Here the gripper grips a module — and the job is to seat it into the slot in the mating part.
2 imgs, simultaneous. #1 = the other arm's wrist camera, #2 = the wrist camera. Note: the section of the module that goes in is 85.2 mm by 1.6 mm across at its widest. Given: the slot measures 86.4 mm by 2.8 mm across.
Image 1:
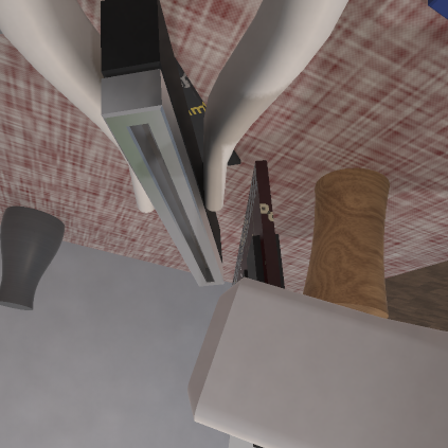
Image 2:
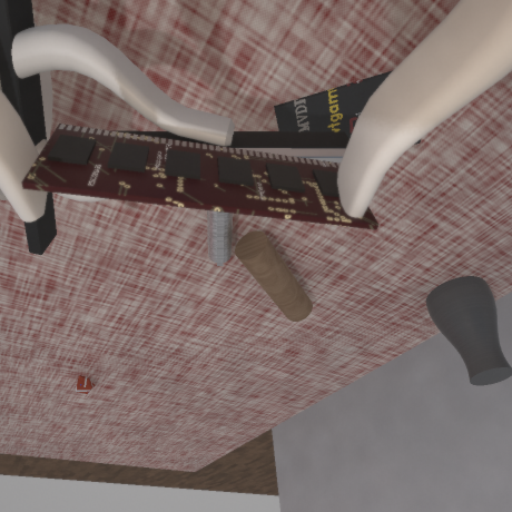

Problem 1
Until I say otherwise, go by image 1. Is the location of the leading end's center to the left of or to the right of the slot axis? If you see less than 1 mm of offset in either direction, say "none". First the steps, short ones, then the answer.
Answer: Leading end at (238, 265), slot at (188, 235)
Gap along the axis ≈ 11.6 mm
Pushed straight in, it lands at (234, 221)
Its miss has a component of 47.2 px right
Scale that way ≈ 3.94 px/mm
Offset = 47.2 / 3.94 = 12.0 mm
Final answer: Right

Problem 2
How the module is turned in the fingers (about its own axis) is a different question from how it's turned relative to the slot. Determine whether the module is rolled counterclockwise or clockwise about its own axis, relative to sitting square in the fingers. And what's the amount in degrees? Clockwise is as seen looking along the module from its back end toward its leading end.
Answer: Clockwise, 8°

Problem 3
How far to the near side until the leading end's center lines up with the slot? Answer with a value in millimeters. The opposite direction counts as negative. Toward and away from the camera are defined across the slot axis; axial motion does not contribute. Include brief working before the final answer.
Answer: Image 1: leading end at (238, 265), slot at (188, 235)
Image 2: leading end at (209, 147), slot at (224, 170)
Let g be the gap along the axis, d the offset away from image 1's camera, and s the offset to the right in image 1
s ≈ 12.0 mm
In image 1 it looks 7.7 mm out along the axis: 0.91 g + 0.41 d - 0.02 s = 7.7
In image 2 it looks -3.8 mm across the axis (right is positive): 0.98 d + 0.21 s = -3.8
Solving: g = 11.6 mm, d = -6.4 mm
Final answer: -6.4

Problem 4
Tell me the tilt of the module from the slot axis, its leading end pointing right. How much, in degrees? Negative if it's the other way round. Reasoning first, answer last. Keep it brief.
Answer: Leading end at (238, 265)
10 mm back along its center line: (242, 306)
If it were straight, that would be at (242, 306)
The difference has a component of 0.1 px left
At about 4.3 px/mm, that's 0.1 / 4.3 = 0.0 mm
Its back end leans asin(0.0 / 10) = 0° that way
Final answer: 0

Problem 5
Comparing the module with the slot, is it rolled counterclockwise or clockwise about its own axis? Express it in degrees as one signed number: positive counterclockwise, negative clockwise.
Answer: -8

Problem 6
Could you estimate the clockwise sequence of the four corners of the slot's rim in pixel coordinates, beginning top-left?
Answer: (131, 131), (148, 129), (213, 281), (206, 282)

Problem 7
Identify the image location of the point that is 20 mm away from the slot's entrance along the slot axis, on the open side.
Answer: (192, 309)

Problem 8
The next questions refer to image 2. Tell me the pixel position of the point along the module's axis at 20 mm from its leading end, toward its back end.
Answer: (210, 177)

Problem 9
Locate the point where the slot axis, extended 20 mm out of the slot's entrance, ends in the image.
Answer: (227, 199)

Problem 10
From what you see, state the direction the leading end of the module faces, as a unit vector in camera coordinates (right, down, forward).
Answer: [-0.07, -0.69, 0.72]

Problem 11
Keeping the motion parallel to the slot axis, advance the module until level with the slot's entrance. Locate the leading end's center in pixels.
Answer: (208, 132)

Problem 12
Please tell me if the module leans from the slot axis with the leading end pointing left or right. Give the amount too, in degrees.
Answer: 0°

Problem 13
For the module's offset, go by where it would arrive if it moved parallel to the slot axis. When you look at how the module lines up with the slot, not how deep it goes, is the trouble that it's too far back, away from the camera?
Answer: No

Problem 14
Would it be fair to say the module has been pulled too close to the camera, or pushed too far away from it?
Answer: pulled
